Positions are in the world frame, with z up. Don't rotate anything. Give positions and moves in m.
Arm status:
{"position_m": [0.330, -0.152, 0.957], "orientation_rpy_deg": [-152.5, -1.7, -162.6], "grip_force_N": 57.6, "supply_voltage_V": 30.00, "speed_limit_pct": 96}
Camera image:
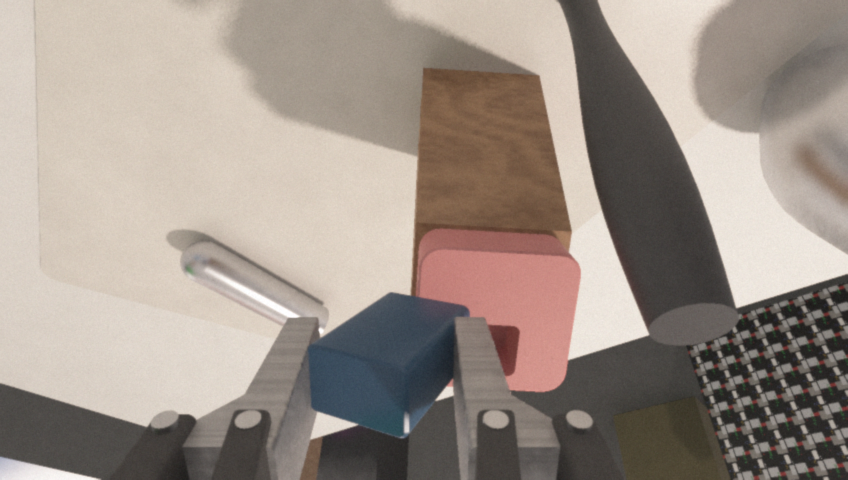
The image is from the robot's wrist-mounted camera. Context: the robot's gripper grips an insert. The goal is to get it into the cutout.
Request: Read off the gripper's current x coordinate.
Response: 0.330 m

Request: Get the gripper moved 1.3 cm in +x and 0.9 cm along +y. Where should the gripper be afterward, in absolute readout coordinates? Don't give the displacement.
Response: [0.343, -0.143, 0.957]
